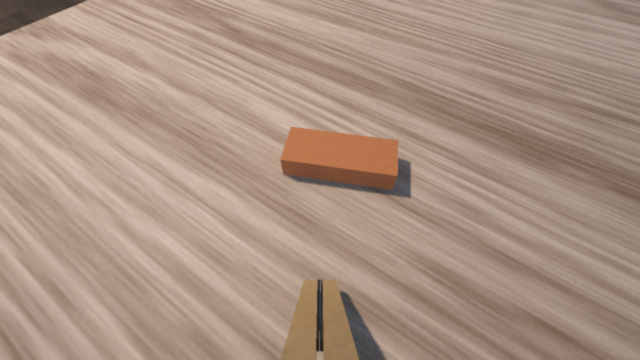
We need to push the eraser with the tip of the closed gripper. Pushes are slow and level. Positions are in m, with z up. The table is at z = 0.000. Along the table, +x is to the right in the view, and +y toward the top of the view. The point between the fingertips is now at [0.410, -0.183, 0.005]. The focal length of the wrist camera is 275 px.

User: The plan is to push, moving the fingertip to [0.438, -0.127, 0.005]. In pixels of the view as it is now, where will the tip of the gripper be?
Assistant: [376, 166]

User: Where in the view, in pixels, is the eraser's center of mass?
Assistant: [340, 157]

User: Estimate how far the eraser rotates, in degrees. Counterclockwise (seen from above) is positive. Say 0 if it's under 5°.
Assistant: 18
